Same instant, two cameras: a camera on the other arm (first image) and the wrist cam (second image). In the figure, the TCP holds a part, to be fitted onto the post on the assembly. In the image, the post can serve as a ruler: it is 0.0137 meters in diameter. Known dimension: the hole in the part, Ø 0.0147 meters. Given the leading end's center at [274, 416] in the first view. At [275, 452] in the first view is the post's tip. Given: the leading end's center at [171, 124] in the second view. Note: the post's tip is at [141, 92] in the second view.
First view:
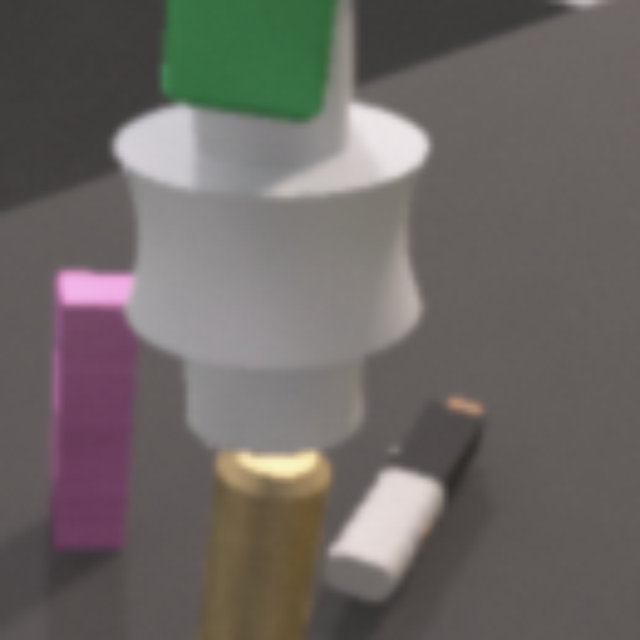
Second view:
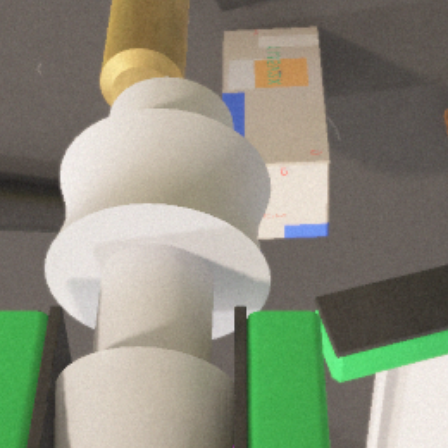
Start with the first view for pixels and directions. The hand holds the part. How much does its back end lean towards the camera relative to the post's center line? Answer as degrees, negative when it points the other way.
-1
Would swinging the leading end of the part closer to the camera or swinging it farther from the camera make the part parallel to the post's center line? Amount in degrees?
Farther, 1°
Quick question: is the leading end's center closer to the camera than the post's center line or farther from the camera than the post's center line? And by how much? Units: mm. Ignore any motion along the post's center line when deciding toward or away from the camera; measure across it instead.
Closer, 5 mm
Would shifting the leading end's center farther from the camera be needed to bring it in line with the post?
Yes
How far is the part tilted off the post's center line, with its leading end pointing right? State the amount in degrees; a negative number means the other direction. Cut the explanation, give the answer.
7
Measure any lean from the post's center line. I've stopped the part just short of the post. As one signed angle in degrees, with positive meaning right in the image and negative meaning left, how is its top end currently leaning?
-7°
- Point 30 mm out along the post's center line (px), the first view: [306, 213]
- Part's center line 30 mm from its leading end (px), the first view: [272, 154]
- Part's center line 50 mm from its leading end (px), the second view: [148, 393]
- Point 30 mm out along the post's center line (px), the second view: [128, 215]
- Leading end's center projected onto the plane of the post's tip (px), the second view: [173, 95]
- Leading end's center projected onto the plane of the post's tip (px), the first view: [267, 474]
